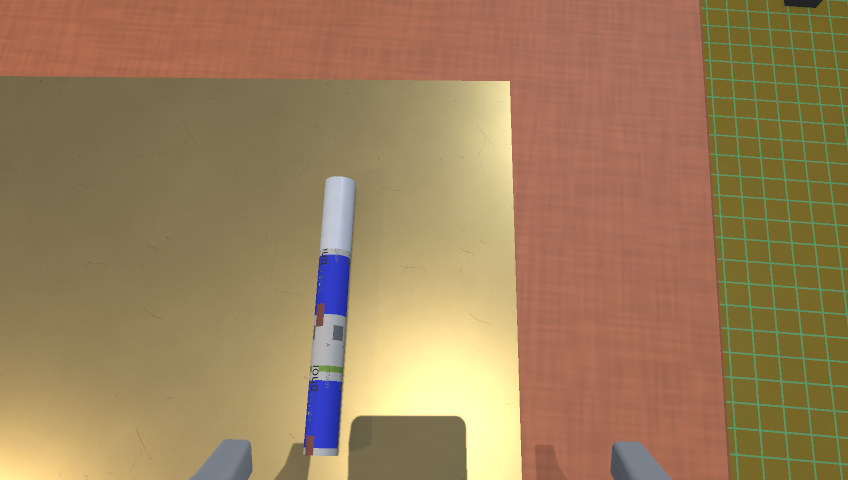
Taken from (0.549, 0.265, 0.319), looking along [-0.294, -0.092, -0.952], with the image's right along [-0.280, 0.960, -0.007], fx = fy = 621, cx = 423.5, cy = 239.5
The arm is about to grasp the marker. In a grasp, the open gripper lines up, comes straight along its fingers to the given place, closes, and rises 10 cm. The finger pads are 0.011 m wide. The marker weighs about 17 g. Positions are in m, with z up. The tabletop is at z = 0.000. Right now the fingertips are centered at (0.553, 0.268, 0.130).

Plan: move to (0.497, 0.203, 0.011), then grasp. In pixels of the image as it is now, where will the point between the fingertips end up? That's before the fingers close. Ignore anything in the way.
(337, 300)

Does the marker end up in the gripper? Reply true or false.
true

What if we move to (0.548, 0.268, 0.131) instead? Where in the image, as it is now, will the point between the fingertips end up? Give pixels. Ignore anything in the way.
(436, 438)

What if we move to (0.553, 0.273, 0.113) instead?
(447, 461)

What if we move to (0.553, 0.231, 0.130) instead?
(311, 421)

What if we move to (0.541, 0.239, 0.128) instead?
(349, 387)

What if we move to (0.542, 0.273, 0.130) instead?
(459, 425)

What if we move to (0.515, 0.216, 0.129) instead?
(306, 285)

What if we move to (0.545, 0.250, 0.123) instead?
(382, 414)

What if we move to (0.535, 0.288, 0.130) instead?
(515, 415)
